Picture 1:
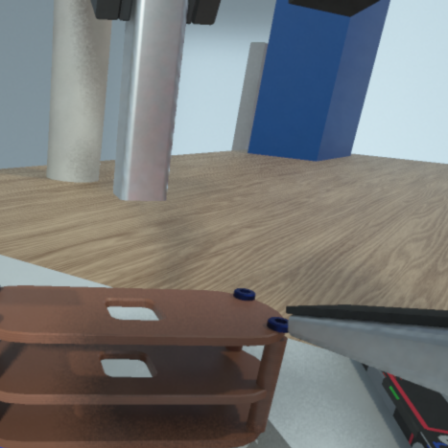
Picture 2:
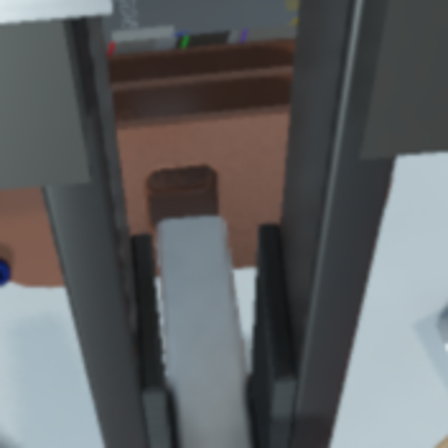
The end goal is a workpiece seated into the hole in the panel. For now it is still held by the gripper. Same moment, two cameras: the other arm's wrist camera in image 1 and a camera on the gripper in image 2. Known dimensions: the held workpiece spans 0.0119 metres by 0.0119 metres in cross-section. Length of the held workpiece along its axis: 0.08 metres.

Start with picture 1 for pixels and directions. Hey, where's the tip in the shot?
(138, 196)
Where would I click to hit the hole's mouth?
(133, 308)
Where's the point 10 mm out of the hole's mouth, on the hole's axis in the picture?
(138, 272)
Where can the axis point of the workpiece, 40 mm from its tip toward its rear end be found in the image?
(155, 20)
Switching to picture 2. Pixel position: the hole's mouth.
(183, 201)
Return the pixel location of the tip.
(192, 249)
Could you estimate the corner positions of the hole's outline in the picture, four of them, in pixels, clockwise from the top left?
(145, 171), (217, 164), (220, 230), (151, 237)
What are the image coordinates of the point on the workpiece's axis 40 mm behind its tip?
(208, 395)
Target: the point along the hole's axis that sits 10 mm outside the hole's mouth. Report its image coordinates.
(188, 228)
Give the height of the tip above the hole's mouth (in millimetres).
28 mm
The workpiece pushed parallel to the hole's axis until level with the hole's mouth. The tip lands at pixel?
(179, 169)
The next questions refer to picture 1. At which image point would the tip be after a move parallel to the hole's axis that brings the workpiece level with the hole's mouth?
(126, 299)
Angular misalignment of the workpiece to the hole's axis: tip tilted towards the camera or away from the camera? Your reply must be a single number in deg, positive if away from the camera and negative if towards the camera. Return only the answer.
1
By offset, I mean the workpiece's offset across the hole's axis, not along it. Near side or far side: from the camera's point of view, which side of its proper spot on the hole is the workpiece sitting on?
Far side
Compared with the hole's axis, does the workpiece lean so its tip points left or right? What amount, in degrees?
Right, 1°
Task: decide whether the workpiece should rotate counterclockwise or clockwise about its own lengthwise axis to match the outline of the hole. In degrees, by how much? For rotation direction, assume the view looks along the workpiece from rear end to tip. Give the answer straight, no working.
0°
